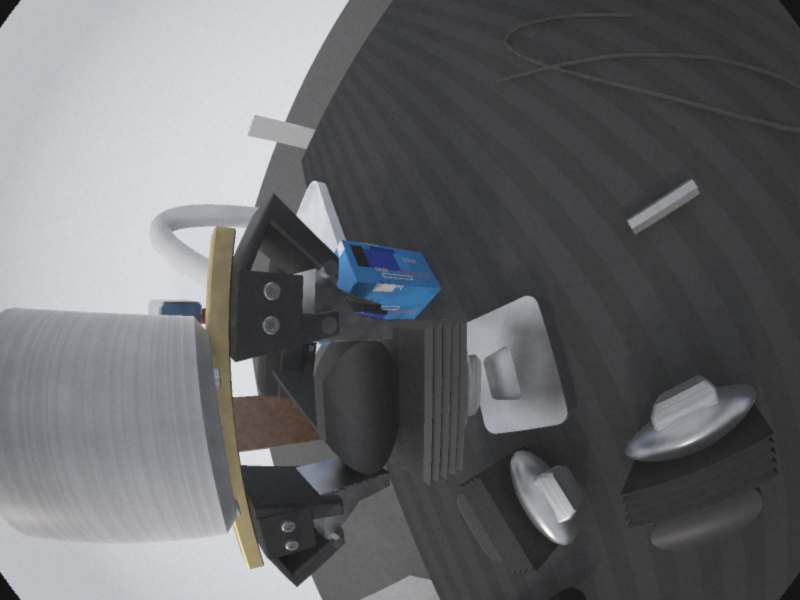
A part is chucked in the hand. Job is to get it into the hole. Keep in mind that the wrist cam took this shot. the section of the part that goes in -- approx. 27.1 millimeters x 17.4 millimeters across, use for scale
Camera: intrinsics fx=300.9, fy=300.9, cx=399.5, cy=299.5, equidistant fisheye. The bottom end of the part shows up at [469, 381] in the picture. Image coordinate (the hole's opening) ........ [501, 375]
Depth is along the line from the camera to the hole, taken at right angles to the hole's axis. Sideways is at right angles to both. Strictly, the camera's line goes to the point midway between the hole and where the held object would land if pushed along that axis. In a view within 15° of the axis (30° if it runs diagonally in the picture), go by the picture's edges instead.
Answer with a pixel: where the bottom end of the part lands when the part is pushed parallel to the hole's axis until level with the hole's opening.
[498, 373]
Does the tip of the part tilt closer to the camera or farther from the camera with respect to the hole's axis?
Closer
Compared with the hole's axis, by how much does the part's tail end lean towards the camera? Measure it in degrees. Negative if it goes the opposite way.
-5.0
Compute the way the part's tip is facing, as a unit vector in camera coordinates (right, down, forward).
[0.83, 0.01, 0.55]
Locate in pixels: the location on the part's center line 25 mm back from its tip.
[426, 390]
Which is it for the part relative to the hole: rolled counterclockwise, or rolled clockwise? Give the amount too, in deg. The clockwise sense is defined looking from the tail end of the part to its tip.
20.2 degrees clockwise
